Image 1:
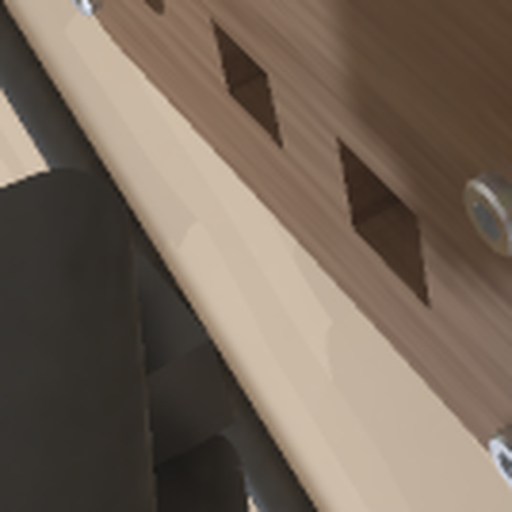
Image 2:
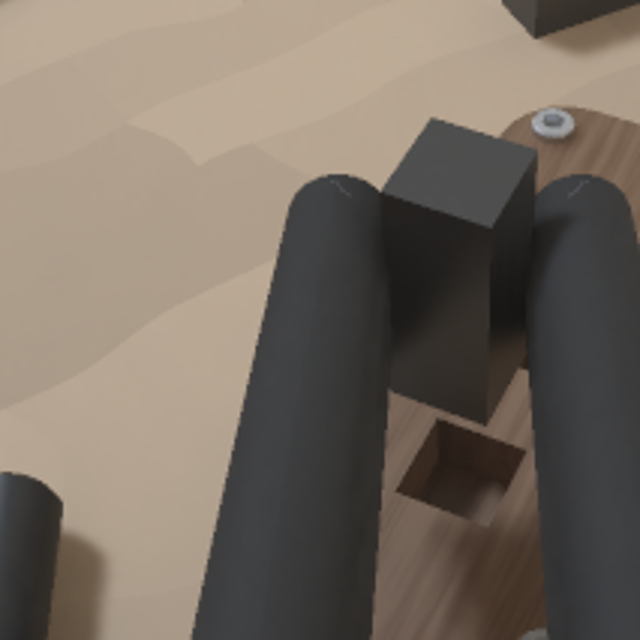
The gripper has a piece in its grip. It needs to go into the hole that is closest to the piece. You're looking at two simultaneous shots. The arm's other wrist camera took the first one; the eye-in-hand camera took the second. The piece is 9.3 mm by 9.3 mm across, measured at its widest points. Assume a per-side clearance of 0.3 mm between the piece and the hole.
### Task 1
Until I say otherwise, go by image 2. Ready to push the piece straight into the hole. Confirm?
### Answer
Yes. It's lined up and straight, so guide it straight in.

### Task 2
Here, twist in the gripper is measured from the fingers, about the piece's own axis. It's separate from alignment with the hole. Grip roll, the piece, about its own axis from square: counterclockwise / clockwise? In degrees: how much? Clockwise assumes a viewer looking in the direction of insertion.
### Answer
24° clockwise
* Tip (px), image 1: (189, 338)
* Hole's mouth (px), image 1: (383, 223)
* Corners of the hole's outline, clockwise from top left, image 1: (335, 134), (417, 216), (430, 311), (353, 229)
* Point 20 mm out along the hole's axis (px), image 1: (138, 365)
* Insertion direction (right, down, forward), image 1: [0.86, -0.48, 0.16]
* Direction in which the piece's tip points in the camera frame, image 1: [0.86, -0.48, 0.15]
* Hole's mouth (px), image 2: (461, 471)
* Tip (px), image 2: (460, 371)
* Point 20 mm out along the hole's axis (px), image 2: (462, 344)
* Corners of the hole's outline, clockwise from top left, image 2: (437, 417), (527, 450), (487, 527), (394, 491)
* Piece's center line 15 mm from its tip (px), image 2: (460, 260)
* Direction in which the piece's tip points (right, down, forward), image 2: [0.00, 0.72, 0.70]
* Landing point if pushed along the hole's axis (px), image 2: (459, 470)
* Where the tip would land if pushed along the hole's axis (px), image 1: (384, 225)

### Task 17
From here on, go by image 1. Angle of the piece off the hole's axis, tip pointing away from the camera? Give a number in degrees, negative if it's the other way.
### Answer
0
